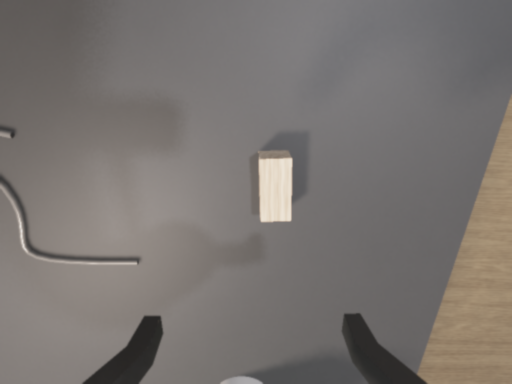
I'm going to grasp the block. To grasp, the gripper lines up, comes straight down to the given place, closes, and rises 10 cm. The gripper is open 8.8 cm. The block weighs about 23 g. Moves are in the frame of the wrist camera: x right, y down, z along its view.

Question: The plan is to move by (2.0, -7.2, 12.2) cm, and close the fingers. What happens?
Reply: It's held firmly, and lifts cleanly.

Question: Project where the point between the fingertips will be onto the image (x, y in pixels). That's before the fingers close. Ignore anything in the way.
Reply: (276, 183)

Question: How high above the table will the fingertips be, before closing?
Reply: 0.9 cm

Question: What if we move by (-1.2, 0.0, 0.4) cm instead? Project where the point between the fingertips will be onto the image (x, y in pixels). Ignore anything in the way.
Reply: (228, 320)

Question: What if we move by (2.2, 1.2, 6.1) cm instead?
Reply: (286, 303)
